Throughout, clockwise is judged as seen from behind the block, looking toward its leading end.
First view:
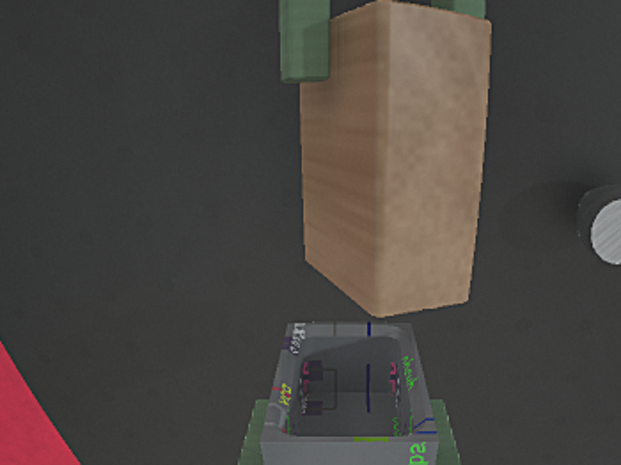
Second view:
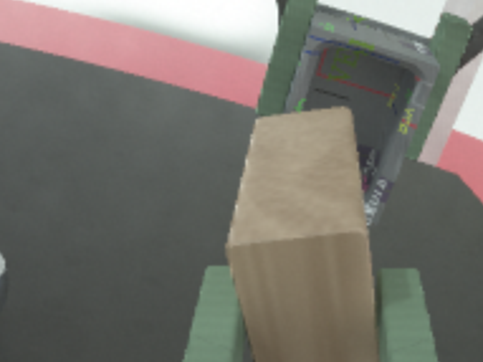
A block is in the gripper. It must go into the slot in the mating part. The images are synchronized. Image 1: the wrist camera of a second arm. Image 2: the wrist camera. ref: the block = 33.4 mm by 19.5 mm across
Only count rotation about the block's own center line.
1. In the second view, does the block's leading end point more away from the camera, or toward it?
away
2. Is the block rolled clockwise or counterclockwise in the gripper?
counterclockwise
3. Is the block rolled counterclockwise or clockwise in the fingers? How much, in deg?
counterclockwise, 8°
